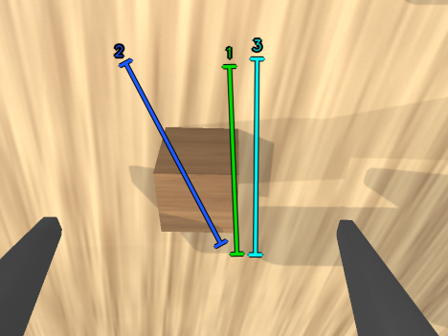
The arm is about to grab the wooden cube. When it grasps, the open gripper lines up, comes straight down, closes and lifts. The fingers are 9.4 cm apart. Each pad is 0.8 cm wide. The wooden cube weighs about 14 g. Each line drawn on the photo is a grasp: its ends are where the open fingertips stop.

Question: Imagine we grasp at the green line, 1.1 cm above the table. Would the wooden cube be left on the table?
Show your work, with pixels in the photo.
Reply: Open fingertips: [229, 66] and [237, 254]
Way in: clear.
The fingers overlap it by 1.7 cm from their tips.
Width at the pads: 2.8 cm
Once gripped, the pads press on it head-on.
Weight: about 14 g
Center of mass: [200, 179], 1.3 cm horizontally from the middle of where it's gripped
The pads can hold that.
Answer: No
